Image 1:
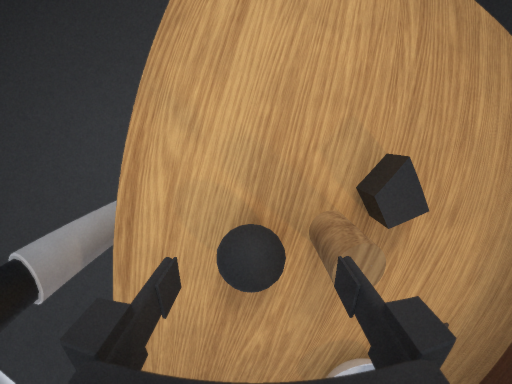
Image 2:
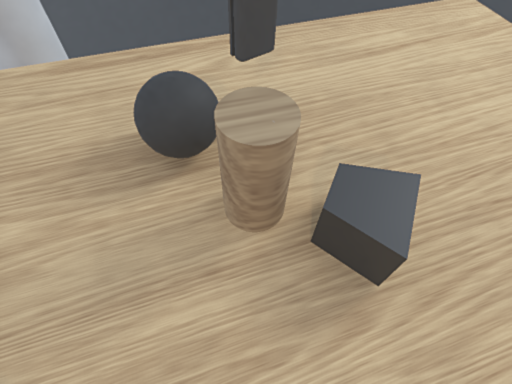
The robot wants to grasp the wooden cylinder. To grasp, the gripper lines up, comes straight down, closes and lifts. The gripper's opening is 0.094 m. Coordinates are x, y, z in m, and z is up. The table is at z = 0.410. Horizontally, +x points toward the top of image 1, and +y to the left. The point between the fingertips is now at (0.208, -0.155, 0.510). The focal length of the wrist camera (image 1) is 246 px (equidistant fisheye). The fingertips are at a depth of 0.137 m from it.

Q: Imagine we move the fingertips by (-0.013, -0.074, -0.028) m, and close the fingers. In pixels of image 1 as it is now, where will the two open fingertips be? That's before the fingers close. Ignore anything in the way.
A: (295, 269) and (407, 260)

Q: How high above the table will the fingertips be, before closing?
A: 0.072 m

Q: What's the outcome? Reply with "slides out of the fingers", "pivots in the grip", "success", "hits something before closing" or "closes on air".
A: success
